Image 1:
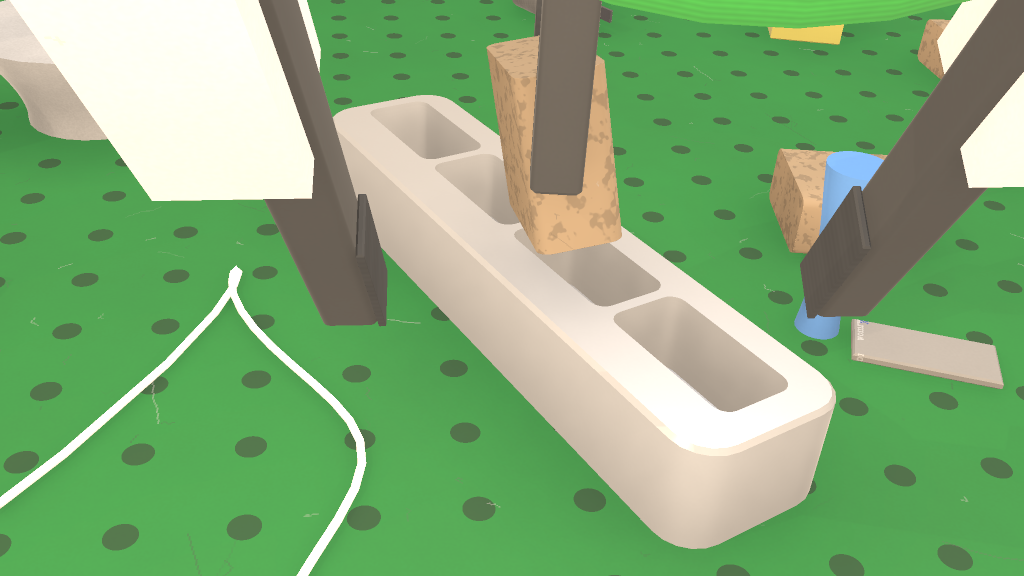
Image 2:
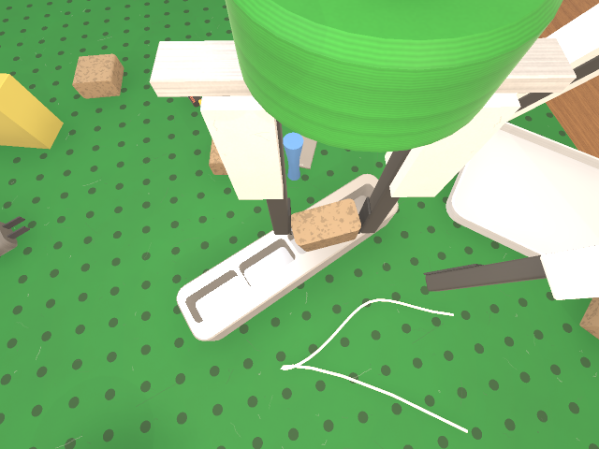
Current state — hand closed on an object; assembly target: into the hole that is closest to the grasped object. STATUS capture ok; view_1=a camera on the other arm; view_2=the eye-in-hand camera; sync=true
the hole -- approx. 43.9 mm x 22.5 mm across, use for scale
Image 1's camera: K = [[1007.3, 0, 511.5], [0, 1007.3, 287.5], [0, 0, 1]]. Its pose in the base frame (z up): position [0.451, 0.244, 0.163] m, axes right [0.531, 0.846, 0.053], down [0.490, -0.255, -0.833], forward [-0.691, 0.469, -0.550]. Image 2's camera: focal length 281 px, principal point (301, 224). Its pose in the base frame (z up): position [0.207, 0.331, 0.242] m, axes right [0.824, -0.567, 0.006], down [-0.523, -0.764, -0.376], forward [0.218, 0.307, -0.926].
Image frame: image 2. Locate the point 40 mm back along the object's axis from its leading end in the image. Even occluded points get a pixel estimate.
(325, 222)
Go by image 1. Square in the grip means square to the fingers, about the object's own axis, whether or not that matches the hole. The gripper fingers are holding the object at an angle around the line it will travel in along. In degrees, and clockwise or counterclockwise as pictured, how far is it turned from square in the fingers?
13 degrees, counterclockwise
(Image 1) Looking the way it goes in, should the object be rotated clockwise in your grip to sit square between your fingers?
Yes
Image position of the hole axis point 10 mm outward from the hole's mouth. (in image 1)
(588, 227)
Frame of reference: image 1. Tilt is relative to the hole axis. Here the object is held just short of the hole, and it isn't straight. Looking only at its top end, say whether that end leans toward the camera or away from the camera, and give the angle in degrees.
Away from the camera, 7°
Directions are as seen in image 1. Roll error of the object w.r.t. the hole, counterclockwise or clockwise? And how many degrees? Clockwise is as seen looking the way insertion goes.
Clockwise, 21°
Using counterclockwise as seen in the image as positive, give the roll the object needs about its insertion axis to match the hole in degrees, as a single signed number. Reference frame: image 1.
21
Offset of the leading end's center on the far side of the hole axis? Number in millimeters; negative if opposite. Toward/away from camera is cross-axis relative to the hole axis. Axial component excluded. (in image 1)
-9
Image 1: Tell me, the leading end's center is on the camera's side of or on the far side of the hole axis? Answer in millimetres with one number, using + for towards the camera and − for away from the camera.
9
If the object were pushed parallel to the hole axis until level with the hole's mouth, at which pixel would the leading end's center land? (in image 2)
(325, 239)
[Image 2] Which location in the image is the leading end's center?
(327, 232)
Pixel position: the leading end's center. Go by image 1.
(562, 218)
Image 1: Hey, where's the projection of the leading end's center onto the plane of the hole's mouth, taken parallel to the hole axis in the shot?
(557, 274)
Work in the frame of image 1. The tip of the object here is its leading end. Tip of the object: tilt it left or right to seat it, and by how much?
Left by 12°
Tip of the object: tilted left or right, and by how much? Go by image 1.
Right by 12°
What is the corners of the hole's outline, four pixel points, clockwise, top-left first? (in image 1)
(508, 232), (572, 214), (667, 287), (599, 309)
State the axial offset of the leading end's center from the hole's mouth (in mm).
17 mm
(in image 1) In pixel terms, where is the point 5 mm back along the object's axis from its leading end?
(560, 200)
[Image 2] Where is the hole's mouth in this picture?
(314, 231)
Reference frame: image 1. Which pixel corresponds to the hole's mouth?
(585, 258)
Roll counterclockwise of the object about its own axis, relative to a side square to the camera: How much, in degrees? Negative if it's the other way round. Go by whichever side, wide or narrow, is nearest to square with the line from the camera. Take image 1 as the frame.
10
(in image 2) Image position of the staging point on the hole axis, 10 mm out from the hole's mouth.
(315, 226)
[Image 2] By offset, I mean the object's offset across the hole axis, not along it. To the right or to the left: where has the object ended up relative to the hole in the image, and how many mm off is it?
To the right, 10 mm
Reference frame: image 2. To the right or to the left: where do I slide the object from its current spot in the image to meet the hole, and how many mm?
To the left, 10 mm
